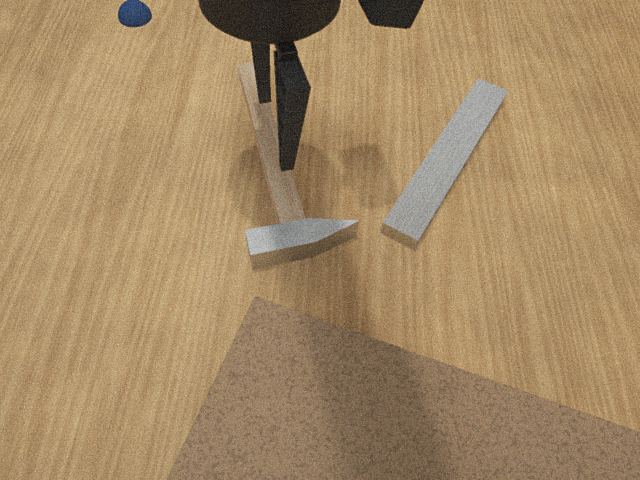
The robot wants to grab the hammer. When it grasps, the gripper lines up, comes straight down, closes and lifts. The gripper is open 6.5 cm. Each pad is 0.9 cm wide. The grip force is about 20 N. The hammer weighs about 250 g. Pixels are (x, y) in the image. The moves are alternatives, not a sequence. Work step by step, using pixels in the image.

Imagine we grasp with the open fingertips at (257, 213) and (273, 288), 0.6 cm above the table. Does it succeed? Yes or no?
Way in: clear.
The fingers overlap it by 1.5 cm from their tips.
Width at the pads: 2.0 cm
Once gripped, the pads press on it head-on.
Weight: about 250 g
Center of mass: (290, 227), 2.5 cm horizontally from the middle of where it's gripped
The pads can hold that.
Answer: Yes

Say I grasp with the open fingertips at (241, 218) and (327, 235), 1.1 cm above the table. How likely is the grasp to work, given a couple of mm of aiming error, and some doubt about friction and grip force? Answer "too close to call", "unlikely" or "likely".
Way in: a finger hits the hammer at (329, 222).
Answer: unlikely

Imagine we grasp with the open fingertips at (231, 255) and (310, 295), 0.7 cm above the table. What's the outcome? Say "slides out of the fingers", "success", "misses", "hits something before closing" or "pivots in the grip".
Way in: clear.
The fingers overlap it by 1.4 cm from their tips.
They meet a corner or a slope.
That's too steep for friction to hold.
Answer: slides out of the fingers

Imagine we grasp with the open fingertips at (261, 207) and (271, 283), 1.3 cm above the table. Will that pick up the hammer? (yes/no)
Way in: clear.
The fingers overlap it by 0.8 cm from their tips.
Width at the pads: 2.1 cm
Once gripped, the pads press on it about 5° from head-on.
Weight: about 250 g
Center of mass: (290, 227), 2.4 cm horizontally from the middle of where it's gripped
The pads can hold that.
Answer: yes

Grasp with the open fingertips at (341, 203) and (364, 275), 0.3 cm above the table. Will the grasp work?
Way in: clear.
The fingers overlap it by 1.8 cm from their tips.
Width at the pads: 0.4 cm
Once gripped, the pads press on it about 15° from head-on.
Weight: about 250 g
Center of mass: (290, 227), 4.6 cm horizontally from the middle of where it's gripped
The pads can hold that.
Answer: Yes
